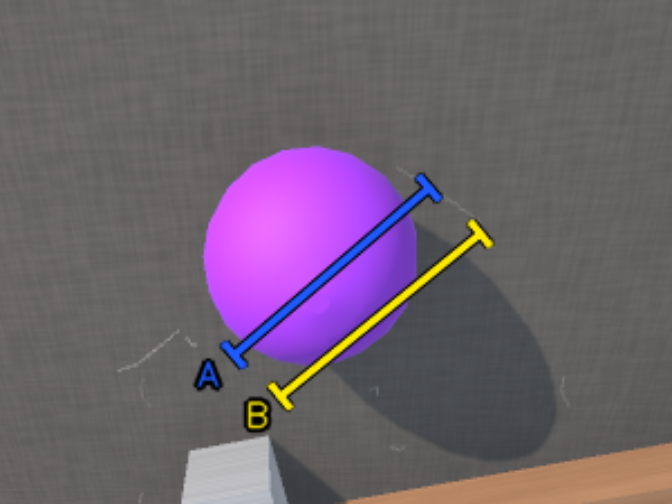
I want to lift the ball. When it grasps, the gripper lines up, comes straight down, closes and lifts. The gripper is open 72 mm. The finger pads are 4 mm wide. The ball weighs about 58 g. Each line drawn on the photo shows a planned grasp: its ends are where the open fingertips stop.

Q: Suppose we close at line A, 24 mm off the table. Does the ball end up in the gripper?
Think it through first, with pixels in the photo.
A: Open fingertips: (234, 355) and (428, 187)
Way in: clear.
The fingers overlap it by 32 mm from their tips.
Width at the pads: 55 mm
Once gripped, the pads press on it about 20° from head-on.
Weight: about 58 g
Center of mass: (310, 260), 8 mm horizontally from the middle of where it's gripped
The pads can hold that.
Answer: Yes
